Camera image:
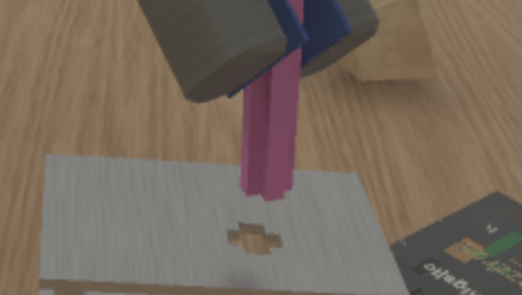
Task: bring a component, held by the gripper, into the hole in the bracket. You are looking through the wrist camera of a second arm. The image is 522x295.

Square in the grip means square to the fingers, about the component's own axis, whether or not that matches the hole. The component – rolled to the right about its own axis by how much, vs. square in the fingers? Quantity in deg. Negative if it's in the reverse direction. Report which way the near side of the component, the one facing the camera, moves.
-27
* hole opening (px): (255, 238)
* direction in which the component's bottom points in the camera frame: [0.05, 0.80, 0.60]
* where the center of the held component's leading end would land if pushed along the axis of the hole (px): (256, 243)

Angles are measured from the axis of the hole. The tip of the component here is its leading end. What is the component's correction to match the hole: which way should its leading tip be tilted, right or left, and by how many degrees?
Left, 6 degrees

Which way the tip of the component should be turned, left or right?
It should be turned to the left.
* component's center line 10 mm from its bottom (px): (269, 135)
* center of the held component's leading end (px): (266, 188)

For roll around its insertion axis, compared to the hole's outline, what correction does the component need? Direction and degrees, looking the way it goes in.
Clockwise 12°

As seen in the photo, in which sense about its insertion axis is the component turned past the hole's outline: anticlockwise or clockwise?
anticlockwise

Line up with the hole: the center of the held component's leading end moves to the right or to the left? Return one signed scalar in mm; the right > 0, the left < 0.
-0.3
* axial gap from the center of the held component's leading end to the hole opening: 11.1 mm

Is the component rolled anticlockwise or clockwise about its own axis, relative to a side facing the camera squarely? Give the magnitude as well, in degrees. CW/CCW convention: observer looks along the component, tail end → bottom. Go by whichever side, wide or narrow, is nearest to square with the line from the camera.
22° anticlockwise
